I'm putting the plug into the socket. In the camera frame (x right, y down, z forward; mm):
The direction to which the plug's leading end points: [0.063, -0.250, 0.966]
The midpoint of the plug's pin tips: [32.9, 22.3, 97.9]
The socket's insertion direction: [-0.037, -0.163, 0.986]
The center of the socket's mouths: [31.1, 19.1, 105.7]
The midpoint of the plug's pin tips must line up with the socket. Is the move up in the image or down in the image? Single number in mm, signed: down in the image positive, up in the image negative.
-1.8
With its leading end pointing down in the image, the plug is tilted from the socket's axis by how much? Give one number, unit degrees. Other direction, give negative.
-5
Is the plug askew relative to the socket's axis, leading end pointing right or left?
Right
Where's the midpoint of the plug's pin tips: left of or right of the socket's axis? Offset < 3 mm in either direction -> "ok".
ok
